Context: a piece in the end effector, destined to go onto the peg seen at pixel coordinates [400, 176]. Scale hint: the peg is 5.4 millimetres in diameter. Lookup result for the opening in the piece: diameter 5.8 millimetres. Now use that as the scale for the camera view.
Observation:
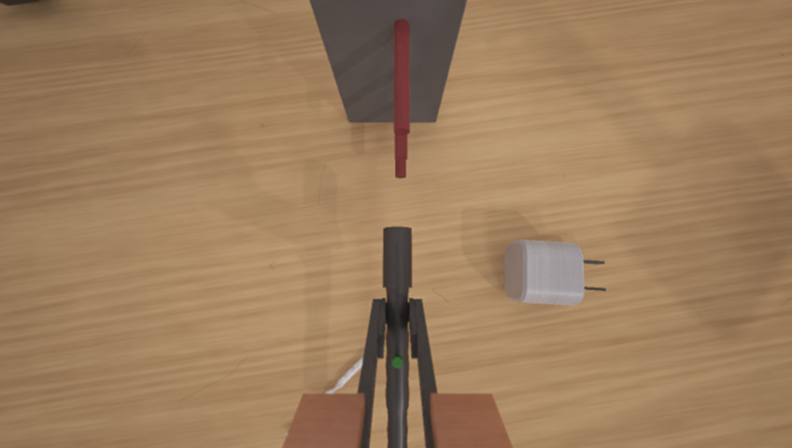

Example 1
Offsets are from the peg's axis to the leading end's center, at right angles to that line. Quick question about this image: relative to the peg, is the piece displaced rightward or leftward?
It's displaced leftward.

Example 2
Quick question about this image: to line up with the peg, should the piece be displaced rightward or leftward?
It should be displaced rightward.

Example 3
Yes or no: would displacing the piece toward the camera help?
No

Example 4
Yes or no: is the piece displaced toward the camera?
Yes

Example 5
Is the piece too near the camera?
Yes
